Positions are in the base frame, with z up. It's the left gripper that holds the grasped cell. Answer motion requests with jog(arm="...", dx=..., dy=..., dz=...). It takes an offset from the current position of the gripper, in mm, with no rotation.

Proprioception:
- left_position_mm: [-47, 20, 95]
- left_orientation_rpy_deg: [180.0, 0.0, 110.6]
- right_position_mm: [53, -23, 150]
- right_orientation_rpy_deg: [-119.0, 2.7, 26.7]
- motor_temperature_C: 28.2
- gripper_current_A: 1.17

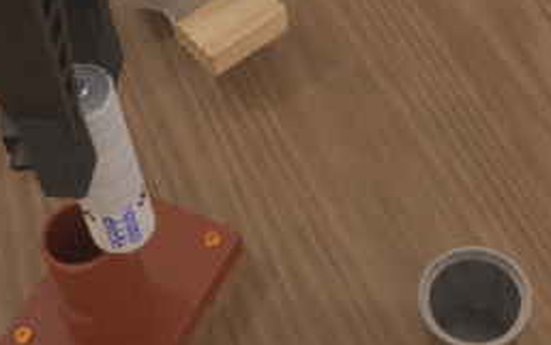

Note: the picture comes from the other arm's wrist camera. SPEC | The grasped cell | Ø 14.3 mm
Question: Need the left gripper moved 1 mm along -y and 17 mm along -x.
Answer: jog(arm="left", dx=-17, dy=-1, dz=0)
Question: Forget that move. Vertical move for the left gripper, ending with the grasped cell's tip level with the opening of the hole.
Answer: jog(arm="left", dx=0, dy=0, dz=-3)
